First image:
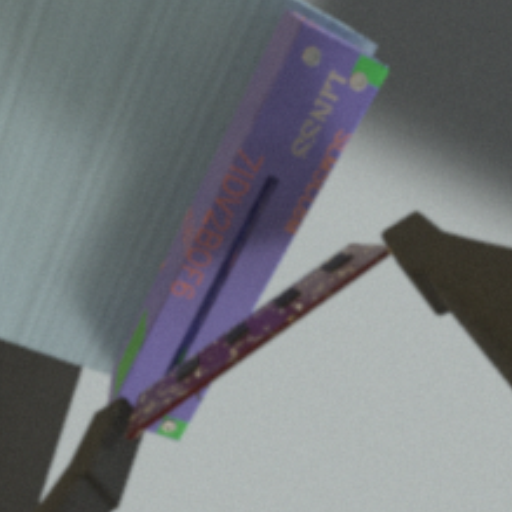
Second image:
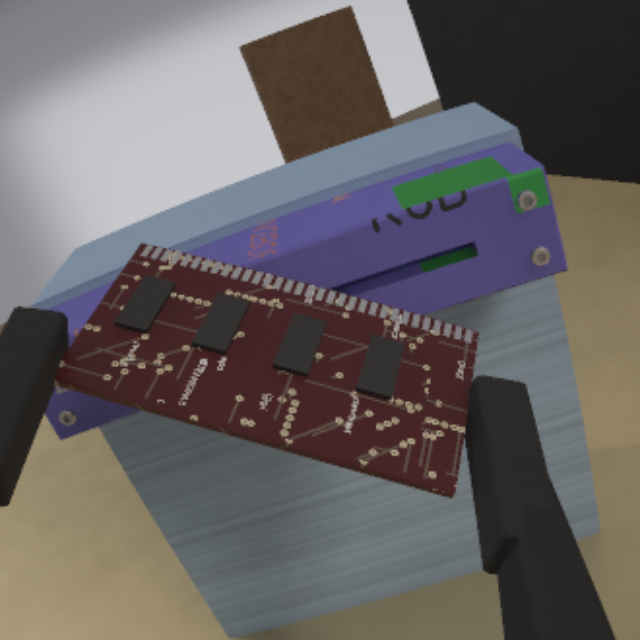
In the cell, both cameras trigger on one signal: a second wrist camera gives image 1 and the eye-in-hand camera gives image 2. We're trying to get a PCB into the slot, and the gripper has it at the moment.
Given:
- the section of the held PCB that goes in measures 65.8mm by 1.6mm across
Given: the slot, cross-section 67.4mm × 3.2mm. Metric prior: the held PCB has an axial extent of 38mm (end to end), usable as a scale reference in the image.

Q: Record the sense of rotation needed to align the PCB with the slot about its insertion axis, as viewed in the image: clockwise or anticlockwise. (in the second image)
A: anticlockwise

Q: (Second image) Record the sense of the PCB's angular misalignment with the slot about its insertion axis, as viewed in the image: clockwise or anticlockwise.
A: clockwise

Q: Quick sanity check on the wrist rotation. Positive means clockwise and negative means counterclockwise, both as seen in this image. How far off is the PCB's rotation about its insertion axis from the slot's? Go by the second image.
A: 29.8°

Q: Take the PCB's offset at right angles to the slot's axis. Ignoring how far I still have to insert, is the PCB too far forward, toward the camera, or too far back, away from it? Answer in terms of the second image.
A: It's too far forward.

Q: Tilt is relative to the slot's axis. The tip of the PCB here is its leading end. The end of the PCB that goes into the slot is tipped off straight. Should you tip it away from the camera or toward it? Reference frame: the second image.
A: away

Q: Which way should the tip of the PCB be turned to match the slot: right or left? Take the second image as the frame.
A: Left

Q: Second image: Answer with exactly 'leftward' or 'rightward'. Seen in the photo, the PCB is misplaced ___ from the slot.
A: leftward
